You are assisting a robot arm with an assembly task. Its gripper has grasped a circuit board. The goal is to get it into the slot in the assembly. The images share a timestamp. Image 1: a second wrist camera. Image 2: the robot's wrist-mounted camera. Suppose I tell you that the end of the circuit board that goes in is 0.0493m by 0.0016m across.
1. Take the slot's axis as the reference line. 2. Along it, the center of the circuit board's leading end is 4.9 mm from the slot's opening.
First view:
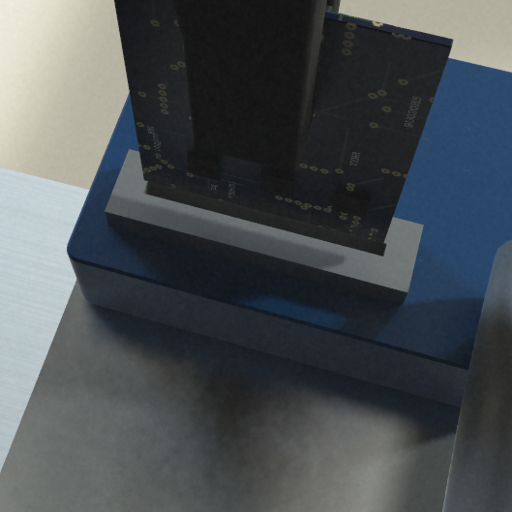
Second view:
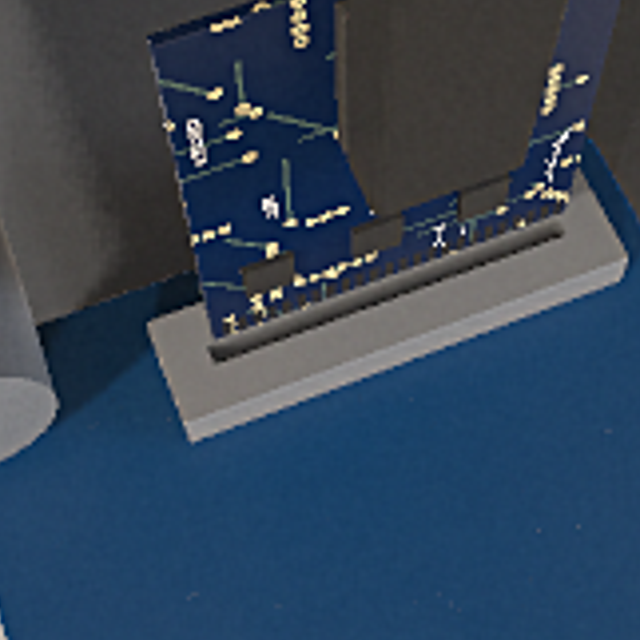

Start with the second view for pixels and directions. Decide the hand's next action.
It's lined up and straight, so slide it straight in.
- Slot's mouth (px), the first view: (263, 218)
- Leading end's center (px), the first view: (262, 208)
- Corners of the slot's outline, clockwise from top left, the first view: (147, 181), (386, 243), (383, 256), (143, 193)
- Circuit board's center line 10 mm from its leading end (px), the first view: (264, 183)
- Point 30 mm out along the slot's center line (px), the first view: (268, 140)
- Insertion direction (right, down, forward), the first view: [0.01, 0.43, 0.90]
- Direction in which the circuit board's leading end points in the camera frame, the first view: [0.01, 0.43, 0.90]
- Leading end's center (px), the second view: (390, 270)
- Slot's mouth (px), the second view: (389, 289)
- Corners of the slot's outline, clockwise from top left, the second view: (206, 346), (557, 217), (566, 234), (214, 365)
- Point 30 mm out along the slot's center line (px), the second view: (394, 170)
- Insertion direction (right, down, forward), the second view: [0.01, 0.44, 0.90]
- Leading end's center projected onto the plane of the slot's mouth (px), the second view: (389, 287)
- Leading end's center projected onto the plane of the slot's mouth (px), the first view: (262, 219)
